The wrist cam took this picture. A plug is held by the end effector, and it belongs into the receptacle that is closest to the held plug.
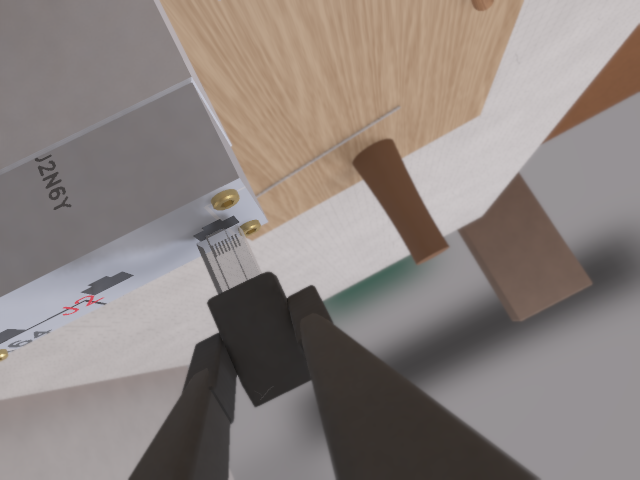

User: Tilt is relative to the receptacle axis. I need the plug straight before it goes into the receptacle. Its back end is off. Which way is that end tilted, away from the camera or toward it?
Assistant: Away from the camera.
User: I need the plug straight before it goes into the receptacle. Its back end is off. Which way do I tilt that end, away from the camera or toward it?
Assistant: Toward the camera.
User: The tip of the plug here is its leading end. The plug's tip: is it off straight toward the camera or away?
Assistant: Toward, by 3°.
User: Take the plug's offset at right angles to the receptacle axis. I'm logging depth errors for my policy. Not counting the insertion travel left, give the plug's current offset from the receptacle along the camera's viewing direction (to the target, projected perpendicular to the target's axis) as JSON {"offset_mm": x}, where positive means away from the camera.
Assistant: {"offset_mm": -1.9}
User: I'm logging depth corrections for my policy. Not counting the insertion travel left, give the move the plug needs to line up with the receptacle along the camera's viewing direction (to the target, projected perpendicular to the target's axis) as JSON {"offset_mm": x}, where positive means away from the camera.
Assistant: {"offset_mm": 1.9}
